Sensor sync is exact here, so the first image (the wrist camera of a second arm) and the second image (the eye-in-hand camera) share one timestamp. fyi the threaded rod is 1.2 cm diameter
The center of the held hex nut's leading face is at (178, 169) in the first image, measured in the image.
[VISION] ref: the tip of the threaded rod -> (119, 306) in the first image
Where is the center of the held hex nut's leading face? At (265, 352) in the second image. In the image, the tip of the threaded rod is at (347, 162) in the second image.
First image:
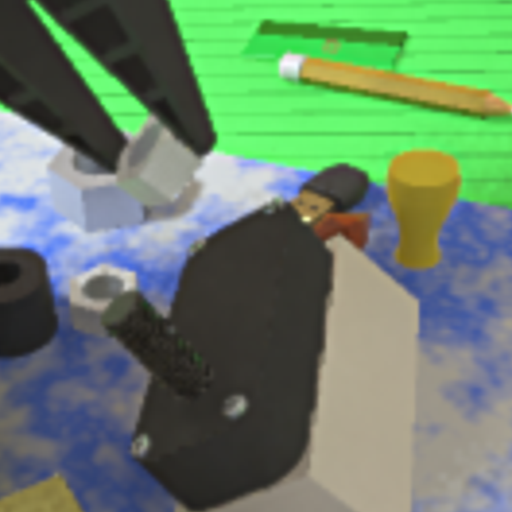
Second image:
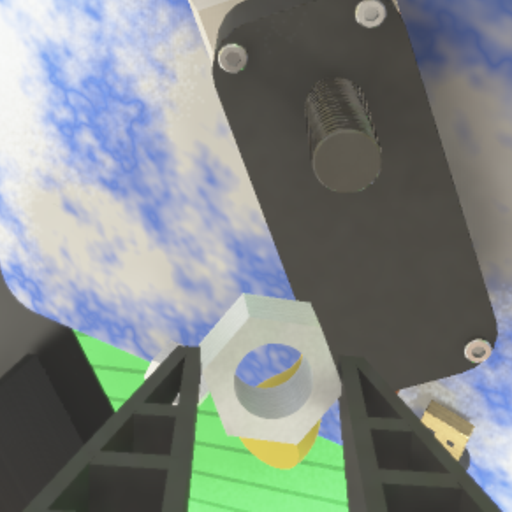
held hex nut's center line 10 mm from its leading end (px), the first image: (145, 145)
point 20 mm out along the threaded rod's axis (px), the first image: (60, 245)
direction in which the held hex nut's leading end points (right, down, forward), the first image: [0.76, 0.50, 0.43]
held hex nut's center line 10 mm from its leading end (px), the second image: (273, 380)
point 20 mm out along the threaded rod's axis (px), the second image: (359, 217)
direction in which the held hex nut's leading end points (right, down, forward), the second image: [-0.07, -0.14, 0.99]
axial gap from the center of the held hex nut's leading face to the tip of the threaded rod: 12 mm
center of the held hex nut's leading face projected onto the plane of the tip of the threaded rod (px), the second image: (265, 312)
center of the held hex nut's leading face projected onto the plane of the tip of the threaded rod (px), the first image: (210, 206)

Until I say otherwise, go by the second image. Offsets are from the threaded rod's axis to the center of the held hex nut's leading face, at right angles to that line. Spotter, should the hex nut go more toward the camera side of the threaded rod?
Yes

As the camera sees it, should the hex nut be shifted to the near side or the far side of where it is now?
the near side

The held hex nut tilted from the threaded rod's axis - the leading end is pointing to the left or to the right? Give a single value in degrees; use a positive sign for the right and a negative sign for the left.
-8

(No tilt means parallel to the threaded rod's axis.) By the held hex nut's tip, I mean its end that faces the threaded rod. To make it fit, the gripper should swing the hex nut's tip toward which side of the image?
Right

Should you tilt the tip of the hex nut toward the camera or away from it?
toward

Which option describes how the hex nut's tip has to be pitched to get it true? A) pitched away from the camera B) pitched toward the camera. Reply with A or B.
B

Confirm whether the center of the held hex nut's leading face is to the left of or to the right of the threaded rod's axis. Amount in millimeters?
16 mm left

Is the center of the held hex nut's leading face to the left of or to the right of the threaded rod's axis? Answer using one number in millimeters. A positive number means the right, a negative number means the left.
-16

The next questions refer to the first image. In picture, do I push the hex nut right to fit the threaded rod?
No

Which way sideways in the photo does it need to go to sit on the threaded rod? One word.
left

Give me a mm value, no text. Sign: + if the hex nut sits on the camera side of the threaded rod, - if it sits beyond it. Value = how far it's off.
-7
